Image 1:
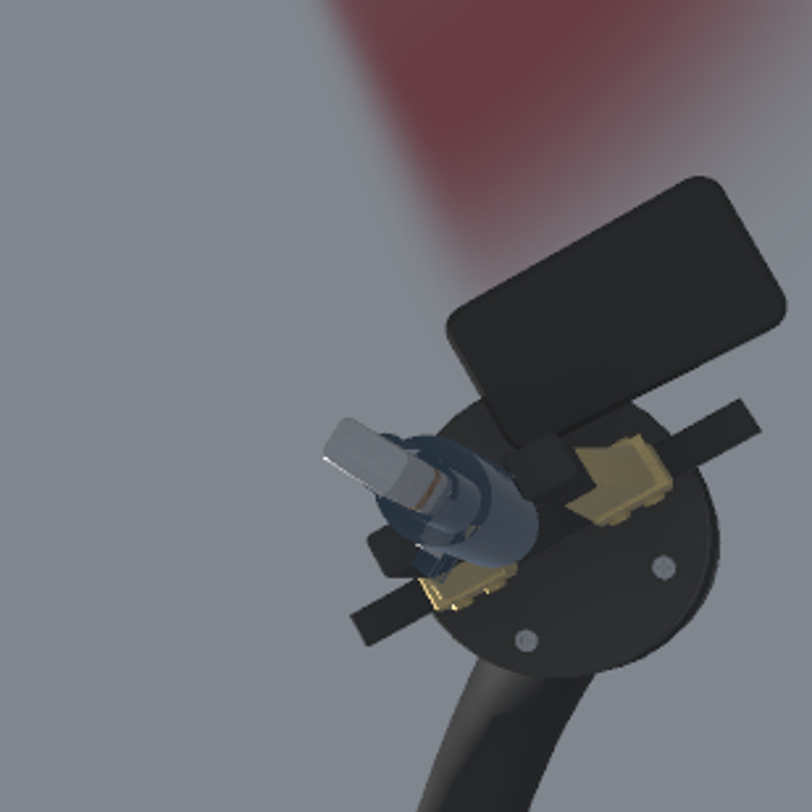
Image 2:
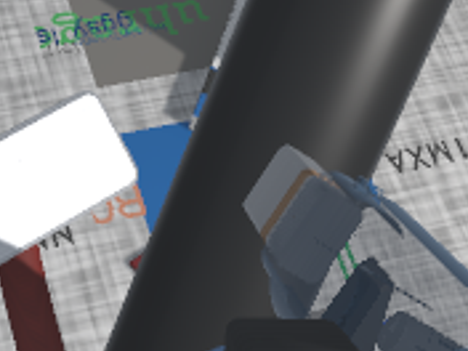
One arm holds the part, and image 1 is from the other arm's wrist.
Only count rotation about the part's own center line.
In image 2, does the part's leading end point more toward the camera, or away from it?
Away

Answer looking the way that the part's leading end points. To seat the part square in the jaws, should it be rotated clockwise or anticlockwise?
Anticlockwise

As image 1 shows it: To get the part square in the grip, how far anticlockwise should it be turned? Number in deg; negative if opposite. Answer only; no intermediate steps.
-28.5

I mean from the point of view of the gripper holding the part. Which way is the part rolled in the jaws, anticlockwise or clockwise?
Clockwise

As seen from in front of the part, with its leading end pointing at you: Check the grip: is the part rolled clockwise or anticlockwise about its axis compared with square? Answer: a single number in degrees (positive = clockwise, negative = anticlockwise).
-28.5
